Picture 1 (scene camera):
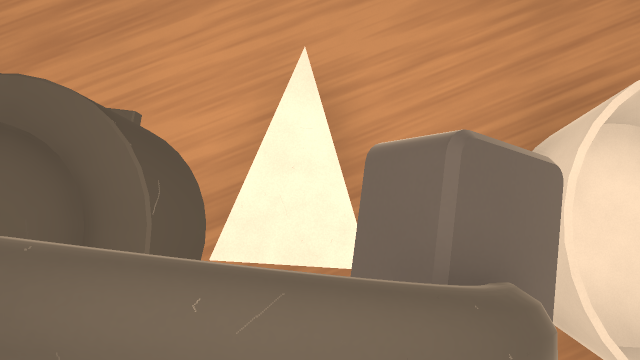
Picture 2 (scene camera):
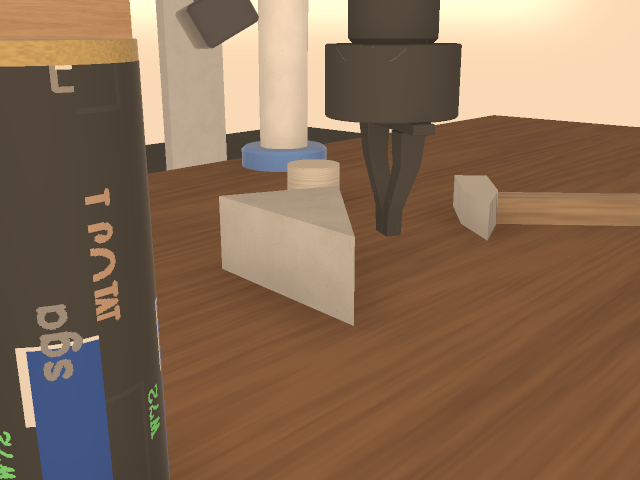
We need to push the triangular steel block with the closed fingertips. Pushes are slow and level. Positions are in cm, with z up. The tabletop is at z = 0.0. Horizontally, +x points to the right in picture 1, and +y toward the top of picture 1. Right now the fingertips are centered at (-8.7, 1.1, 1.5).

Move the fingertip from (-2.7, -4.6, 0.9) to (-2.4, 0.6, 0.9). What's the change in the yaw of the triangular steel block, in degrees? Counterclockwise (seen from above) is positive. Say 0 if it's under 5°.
0
